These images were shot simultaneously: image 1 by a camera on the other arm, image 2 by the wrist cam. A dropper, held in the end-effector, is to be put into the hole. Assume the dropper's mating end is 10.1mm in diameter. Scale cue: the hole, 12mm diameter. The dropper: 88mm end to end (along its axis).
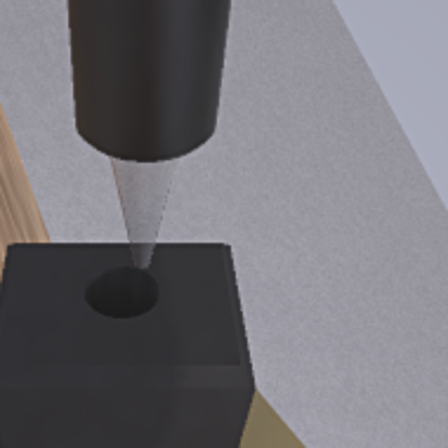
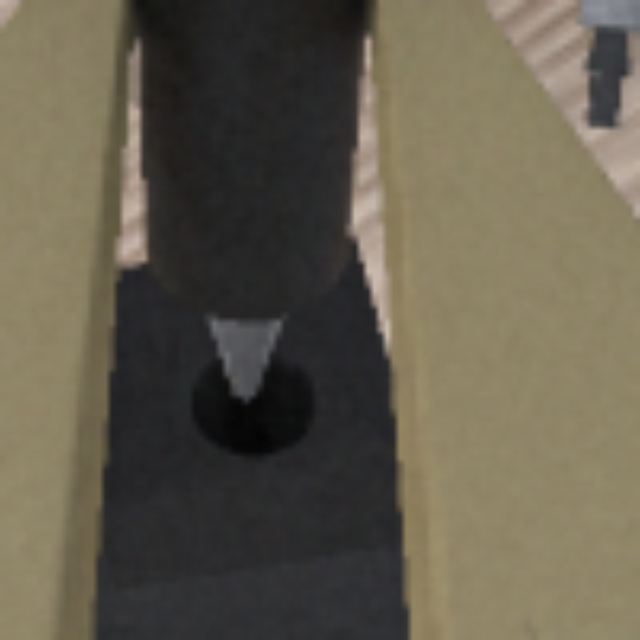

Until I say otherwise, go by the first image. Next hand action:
Move the dropper 2.9 mm left and 1.3 mm away from the camera. Then push it straight in.
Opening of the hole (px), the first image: (121, 291)
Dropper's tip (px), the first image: (141, 264)
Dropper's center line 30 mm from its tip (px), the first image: (147, 41)
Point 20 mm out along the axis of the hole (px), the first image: (122, 175)
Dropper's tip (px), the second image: (244, 389)
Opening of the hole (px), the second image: (253, 401)
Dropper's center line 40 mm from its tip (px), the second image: (250, 77)
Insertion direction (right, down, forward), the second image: [0.00, 0.73, 0.68]
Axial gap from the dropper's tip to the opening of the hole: 6.6 mm
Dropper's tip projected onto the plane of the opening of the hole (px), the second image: (244, 429)
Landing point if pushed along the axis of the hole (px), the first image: (140, 297)
